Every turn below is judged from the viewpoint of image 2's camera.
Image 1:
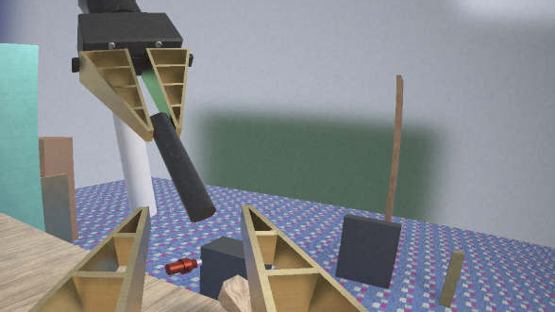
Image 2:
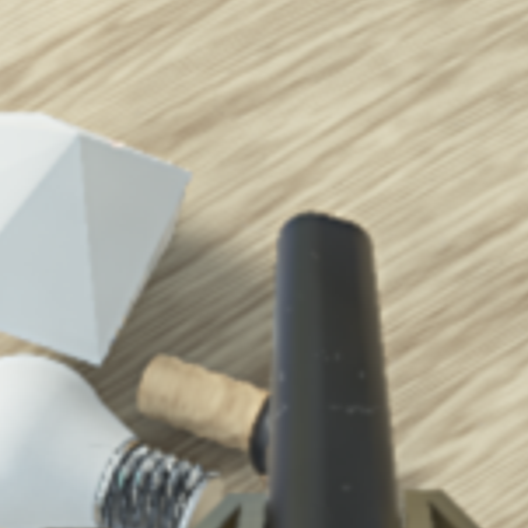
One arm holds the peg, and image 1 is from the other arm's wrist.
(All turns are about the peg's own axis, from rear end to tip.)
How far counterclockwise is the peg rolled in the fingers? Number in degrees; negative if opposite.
-20

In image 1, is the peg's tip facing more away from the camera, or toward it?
toward

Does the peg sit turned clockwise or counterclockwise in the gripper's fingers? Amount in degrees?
20 degrees clockwise
